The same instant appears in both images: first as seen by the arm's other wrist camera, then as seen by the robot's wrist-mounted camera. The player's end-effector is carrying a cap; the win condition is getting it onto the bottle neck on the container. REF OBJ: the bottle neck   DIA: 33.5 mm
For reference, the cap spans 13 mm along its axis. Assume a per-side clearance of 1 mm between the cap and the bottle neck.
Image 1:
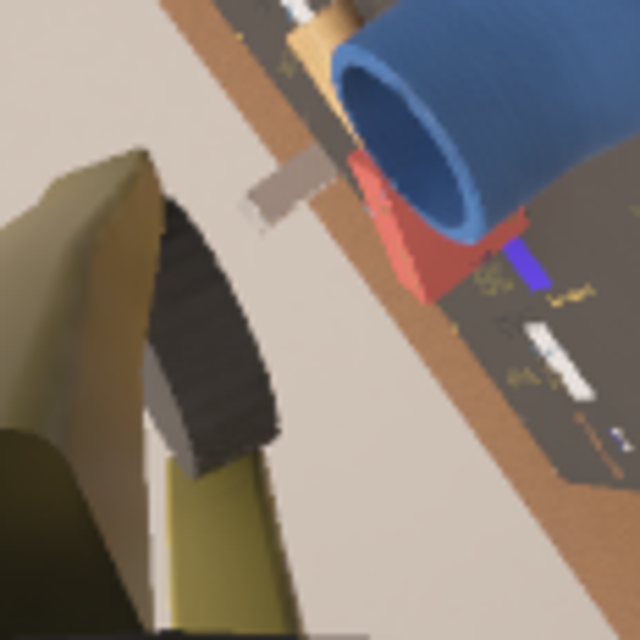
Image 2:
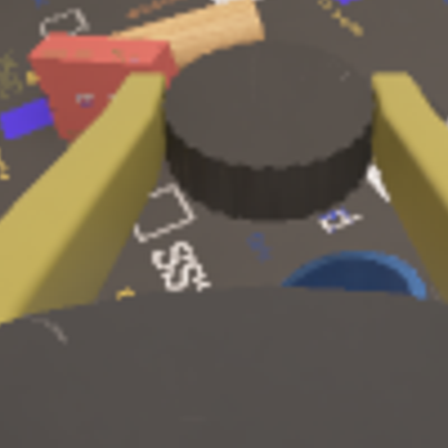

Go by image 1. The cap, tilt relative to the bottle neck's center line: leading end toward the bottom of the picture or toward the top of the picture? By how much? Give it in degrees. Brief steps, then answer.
Leading end at (215, 317)
10 mm back along its center line: (154, 346)
If it were straight, that would be at (160, 357)
The difference has a component of 12.7 px toward the top of the picture
At about 6.88 px/mm, that's 12.7 / 6.88 = 1.8 mm
Its back end leans asin(1.8 / 10) = 10° that way, so its leading end points toward the bottom of the picture
Answer: 10° down
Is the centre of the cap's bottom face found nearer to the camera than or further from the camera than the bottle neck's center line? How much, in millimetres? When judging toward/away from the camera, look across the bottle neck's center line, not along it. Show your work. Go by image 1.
Image 1: leading end at (215, 317), bottle neck at (401, 148)
Image 2: leading end at (268, 152), bottle neck at (345, 306)
Let g be the gap along the axis, d the offset away from image 1's camera, and s the offset downward in image 1
s ≈ 3.6 mm
In image 1 it looks 36.3 mm out along the axis: 0.95 g + 0.3 d = 36.3
In image 2 it looks 32.8 mm out along the axis: 0.67 g + 0.72 d - 0.19 s = 32.8
Solving: g = 33.3 mm, d = 15.5 mm
Answer: 15.5 mm further
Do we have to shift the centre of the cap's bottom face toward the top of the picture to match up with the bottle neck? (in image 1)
Yes
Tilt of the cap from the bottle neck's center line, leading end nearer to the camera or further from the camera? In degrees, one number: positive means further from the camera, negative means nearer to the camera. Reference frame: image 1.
5
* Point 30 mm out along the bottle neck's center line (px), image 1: (229, 275)
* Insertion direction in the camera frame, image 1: [0.81, -0.57, 0.13]
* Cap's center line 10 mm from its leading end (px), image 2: (268, 111)
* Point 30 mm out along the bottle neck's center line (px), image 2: (320, 201)
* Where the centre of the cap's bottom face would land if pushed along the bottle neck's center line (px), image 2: (300, 267)
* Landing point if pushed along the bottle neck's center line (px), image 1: (391, 187)
